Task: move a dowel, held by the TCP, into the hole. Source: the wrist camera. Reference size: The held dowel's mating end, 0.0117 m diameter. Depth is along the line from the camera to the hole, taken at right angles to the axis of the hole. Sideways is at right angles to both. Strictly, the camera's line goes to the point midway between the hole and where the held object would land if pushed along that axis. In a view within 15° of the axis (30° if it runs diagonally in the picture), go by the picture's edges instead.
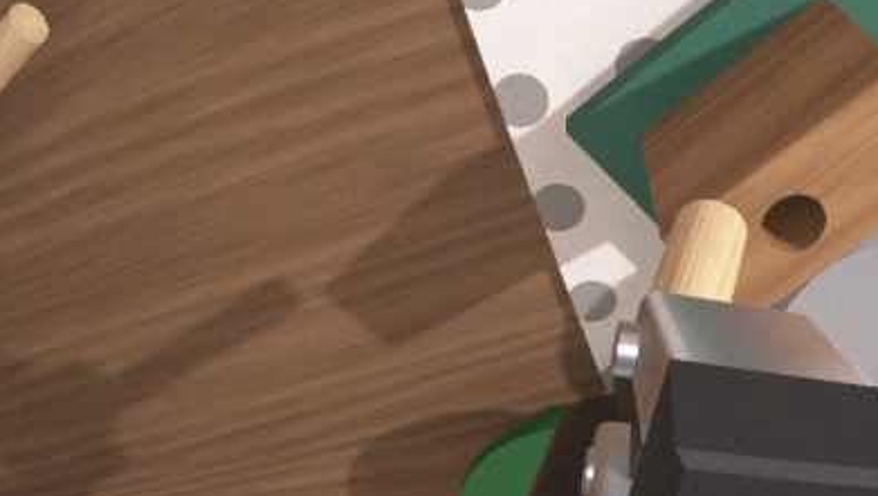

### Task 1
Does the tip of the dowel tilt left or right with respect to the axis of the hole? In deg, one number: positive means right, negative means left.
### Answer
21.6

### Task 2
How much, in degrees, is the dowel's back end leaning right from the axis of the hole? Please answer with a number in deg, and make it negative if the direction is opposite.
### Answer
-21.6

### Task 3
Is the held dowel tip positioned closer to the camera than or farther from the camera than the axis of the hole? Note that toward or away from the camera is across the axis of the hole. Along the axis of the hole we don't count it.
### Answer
Closer

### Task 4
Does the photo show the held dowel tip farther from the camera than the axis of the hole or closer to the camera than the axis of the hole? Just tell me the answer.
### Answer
Closer

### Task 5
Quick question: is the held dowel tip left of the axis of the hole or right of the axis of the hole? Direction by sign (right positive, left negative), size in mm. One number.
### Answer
-13.3

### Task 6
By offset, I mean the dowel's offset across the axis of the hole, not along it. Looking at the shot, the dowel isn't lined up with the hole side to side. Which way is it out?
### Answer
Left
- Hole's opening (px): (794, 224)
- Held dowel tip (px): (710, 228)
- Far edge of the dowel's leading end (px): (722, 256)
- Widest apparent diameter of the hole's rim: 67 px
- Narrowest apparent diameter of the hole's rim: 56 px
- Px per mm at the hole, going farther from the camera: 4.7
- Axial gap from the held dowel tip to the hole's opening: 9.4 mm
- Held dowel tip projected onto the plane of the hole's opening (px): (702, 200)
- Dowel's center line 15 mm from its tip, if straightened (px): (726, 281)
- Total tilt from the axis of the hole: 21.6°
